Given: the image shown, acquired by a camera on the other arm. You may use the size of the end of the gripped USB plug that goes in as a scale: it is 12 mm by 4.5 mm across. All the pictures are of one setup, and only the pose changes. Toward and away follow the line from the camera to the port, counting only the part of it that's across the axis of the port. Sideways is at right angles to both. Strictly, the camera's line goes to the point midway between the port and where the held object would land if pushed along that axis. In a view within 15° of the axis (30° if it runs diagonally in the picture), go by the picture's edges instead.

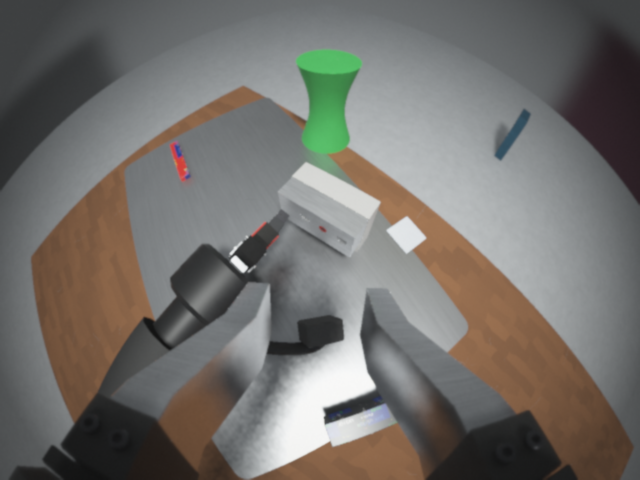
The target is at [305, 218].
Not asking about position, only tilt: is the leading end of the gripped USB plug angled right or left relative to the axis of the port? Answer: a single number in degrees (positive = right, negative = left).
-4
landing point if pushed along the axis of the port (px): [287, 209]
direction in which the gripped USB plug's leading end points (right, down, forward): [0.50, -0.77, 0.39]
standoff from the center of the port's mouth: 4.9 mm

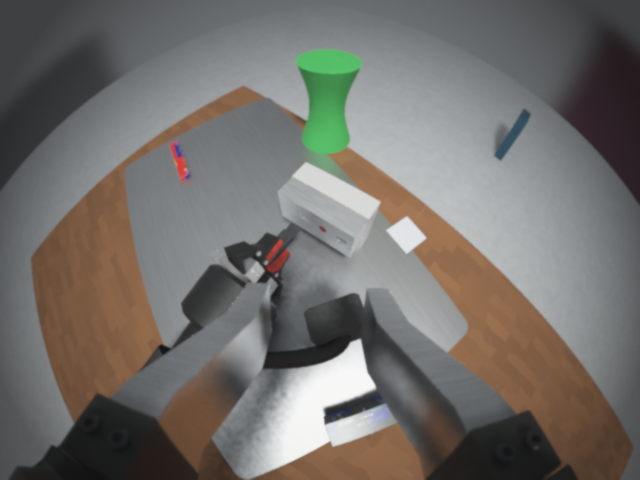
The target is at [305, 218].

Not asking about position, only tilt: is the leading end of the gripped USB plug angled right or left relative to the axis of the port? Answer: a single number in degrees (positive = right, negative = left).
+2
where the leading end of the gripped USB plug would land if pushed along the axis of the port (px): [303, 218]
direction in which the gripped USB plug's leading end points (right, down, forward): [0.60, -0.71, 0.36]
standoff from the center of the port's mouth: 11.7 mm

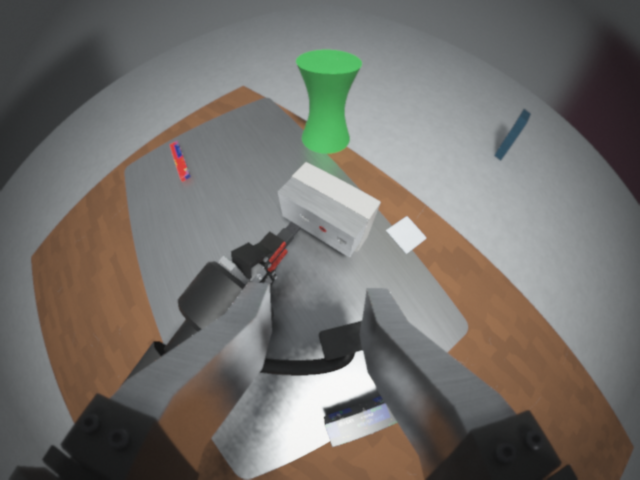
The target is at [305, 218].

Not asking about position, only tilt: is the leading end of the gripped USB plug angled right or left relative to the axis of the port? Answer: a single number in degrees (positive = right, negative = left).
+1
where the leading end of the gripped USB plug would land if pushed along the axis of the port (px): [302, 217]
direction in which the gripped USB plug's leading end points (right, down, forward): [0.56, -0.70, 0.44]
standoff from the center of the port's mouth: 12.0 mm

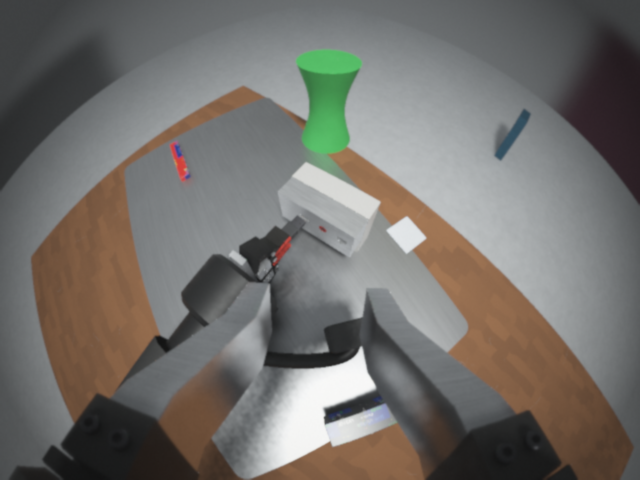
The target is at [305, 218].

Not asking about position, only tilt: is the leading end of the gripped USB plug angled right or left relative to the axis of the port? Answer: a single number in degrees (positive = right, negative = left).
+5
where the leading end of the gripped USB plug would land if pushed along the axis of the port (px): [304, 216]
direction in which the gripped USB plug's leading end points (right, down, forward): [0.64, -0.68, 0.35]
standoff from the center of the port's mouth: 4.8 mm

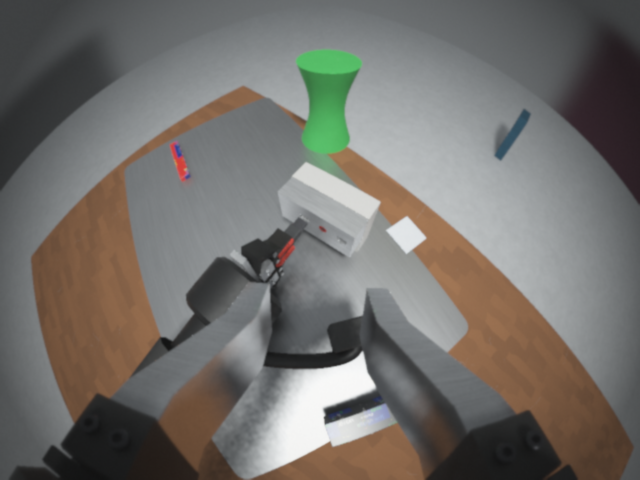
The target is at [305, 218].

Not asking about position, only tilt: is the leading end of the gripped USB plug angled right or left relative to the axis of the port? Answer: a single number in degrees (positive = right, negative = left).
0
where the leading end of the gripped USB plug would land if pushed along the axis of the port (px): [305, 218]
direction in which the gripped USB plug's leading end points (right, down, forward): [0.57, -0.73, 0.37]
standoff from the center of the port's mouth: 3.5 mm

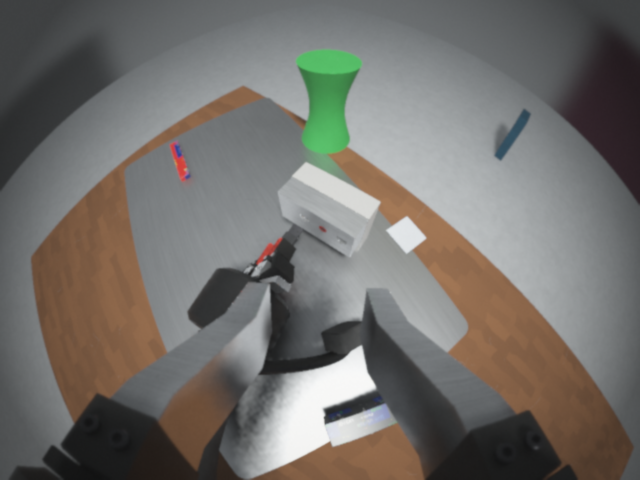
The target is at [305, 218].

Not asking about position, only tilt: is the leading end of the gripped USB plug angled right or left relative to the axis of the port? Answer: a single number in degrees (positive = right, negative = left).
-3
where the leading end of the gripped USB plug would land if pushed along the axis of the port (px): [305, 219]
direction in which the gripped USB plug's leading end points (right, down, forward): [0.54, -0.77, 0.33]
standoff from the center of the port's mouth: 11.4 mm

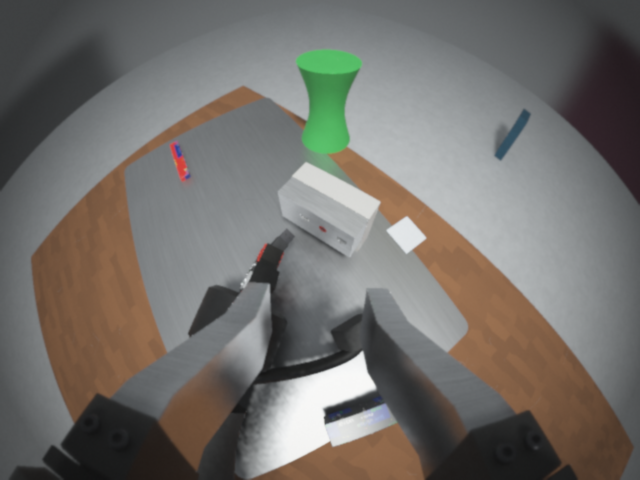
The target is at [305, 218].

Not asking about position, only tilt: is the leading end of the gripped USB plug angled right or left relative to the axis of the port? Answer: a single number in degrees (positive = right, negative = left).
+2
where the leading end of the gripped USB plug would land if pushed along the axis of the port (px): [303, 217]
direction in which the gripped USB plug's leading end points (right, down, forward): [0.60, -0.71, 0.37]
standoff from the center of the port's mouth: 22.8 mm

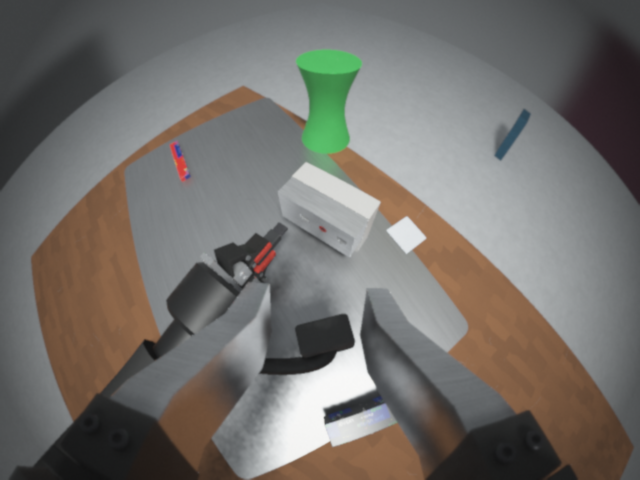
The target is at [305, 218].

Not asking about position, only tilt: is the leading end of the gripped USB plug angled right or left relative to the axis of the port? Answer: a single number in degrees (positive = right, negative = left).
0
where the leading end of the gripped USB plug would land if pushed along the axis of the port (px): [295, 212]
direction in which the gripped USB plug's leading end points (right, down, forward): [0.57, -0.73, 0.37]
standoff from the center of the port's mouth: 20.2 mm
